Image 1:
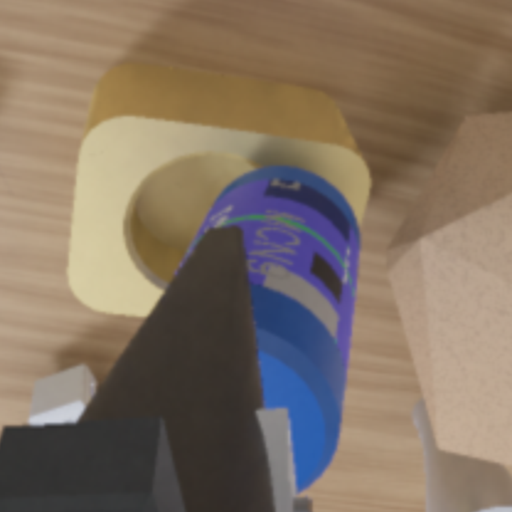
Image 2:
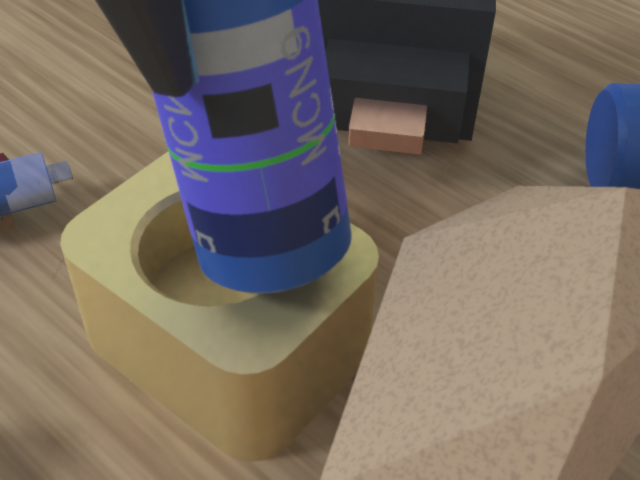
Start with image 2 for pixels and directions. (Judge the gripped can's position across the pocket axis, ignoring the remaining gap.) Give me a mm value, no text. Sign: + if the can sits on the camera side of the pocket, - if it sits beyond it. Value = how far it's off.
8.6
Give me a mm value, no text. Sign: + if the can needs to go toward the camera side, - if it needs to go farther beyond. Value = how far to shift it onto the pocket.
-8.6
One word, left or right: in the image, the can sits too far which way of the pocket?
right
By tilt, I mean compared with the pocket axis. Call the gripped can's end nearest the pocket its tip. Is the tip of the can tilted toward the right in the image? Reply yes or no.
yes
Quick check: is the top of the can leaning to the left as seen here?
Yes.
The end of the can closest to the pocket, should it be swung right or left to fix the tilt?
It should be swung left.
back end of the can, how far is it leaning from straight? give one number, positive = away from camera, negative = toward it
+13°
